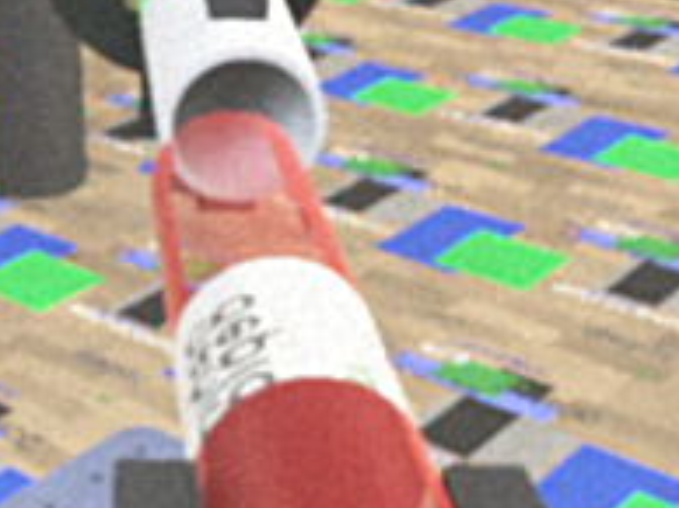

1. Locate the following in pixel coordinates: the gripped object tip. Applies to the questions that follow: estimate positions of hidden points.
(226, 182)

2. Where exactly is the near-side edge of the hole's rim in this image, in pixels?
(225, 60)

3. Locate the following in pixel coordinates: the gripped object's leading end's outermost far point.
(242, 244)

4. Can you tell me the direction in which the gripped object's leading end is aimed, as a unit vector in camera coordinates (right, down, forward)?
[0.03, -0.37, 0.93]

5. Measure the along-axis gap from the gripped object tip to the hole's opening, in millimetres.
25.3 mm

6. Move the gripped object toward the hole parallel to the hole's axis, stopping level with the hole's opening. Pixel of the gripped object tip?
(212, 126)

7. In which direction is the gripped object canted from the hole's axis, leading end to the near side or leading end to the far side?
Far side

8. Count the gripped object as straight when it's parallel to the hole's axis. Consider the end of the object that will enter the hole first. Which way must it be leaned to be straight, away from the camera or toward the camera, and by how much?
Toward the camera, 4°

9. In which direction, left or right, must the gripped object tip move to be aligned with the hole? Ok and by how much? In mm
Right, 5.4 mm
